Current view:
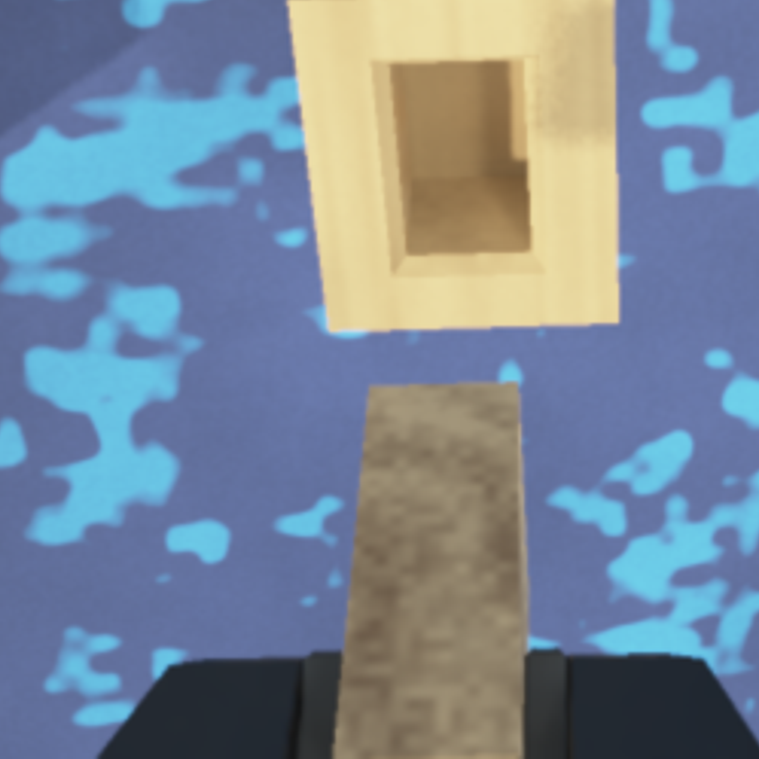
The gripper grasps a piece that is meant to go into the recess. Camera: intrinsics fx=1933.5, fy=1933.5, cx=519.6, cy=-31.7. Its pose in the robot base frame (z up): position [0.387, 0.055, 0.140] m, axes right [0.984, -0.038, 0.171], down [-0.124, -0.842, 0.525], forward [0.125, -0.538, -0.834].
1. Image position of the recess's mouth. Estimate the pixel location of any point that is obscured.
[462, 170]
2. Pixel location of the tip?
[452, 485]
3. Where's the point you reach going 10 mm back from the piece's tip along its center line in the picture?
[446, 643]
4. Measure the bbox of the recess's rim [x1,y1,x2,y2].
[388, 68, 532, 266]
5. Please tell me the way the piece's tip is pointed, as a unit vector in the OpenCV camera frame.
[0.00, -0.48, 0.87]
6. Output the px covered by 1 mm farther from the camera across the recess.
12.9
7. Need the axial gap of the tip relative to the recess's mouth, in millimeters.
25.5
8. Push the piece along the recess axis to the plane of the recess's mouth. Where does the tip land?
[462, 167]
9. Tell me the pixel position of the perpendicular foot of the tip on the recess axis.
[451, 489]
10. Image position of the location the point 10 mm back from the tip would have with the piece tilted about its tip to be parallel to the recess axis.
[446, 652]
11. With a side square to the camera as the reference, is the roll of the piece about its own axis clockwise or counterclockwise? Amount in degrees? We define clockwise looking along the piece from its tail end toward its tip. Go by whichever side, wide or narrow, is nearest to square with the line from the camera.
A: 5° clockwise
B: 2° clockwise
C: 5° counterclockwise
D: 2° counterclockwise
C
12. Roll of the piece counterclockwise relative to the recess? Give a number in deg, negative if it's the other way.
0
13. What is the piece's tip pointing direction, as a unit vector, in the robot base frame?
[0.17, -0.06, -0.98]
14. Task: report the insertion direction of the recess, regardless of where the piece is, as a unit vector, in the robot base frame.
[0.17, 0.00, -0.99]
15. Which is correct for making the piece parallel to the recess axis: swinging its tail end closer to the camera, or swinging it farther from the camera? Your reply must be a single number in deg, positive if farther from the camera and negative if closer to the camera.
4
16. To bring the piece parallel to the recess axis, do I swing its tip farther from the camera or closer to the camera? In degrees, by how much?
4° closer
